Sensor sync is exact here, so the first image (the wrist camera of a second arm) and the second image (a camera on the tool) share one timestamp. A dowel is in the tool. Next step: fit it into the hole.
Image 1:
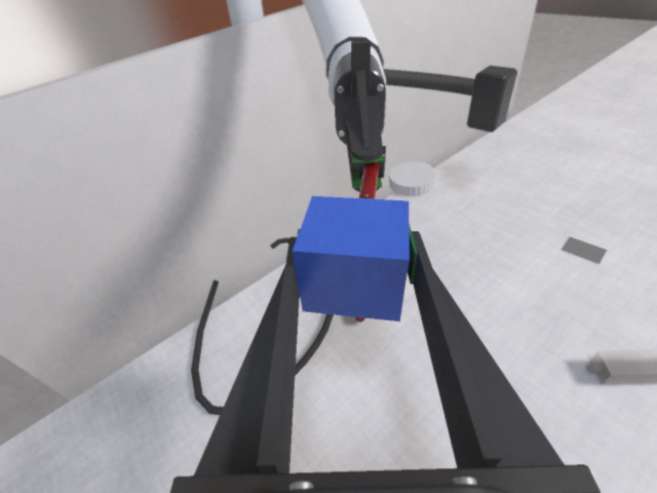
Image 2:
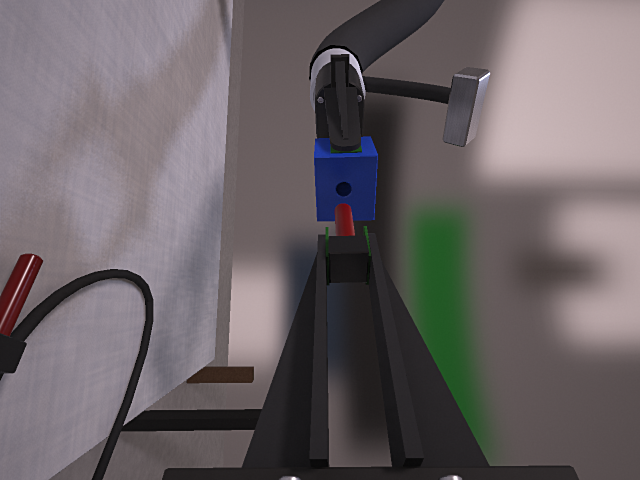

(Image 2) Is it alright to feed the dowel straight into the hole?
Not yet. Shift the dowel 1.7 mm right and 0.8 mm to the far side. Then guide it straight in.
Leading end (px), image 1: (366, 202)
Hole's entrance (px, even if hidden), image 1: (360, 231)
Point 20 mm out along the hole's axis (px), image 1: (364, 206)
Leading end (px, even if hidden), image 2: (342, 209)
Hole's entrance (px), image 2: (343, 189)
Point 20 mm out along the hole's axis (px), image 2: (345, 205)
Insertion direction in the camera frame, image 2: [0.01, -0.54, 0.84]
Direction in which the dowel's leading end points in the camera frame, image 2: [0.01, -0.54, 0.84]
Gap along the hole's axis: 25.9 mm
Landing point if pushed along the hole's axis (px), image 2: (340, 188)
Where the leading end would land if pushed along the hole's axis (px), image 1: (361, 234)
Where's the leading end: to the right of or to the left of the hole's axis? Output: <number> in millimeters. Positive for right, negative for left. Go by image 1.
0.8
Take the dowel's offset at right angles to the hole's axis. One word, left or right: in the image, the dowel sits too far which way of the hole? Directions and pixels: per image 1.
right
